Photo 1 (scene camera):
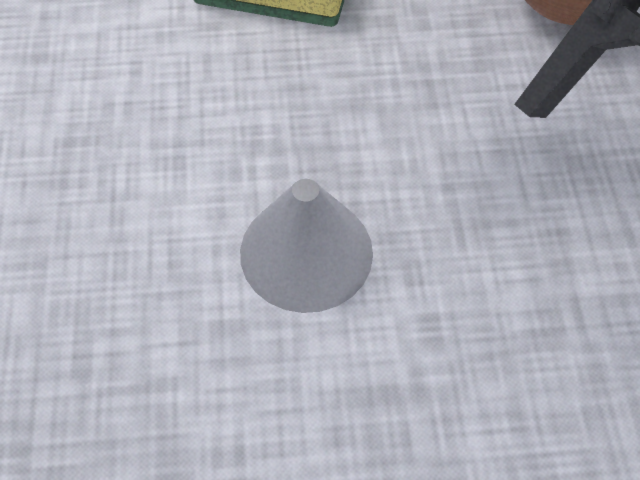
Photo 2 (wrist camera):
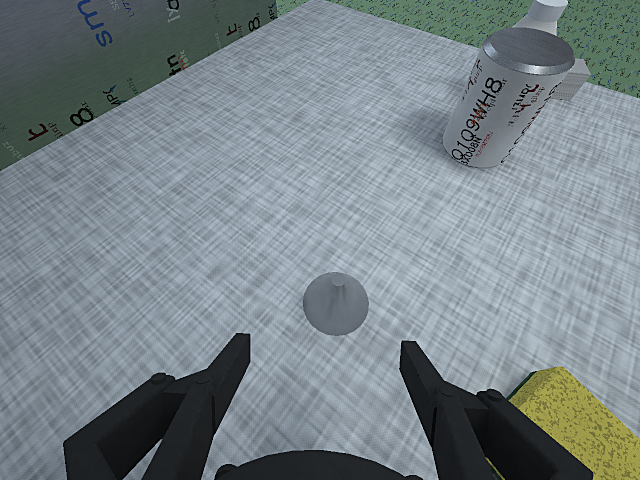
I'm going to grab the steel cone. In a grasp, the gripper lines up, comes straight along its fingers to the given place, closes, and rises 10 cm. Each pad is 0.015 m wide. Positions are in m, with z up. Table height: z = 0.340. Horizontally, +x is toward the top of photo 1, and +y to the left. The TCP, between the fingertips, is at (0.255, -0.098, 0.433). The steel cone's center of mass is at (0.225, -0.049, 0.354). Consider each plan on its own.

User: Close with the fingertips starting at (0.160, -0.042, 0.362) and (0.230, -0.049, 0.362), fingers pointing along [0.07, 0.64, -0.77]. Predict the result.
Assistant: A finger hits the steel cone on the way in.

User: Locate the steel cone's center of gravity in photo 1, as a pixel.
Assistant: (306, 235)

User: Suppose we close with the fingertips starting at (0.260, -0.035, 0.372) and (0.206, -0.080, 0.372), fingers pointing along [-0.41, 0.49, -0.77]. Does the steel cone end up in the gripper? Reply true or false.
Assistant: false

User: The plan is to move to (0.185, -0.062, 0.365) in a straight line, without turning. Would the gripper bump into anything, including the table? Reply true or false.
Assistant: true
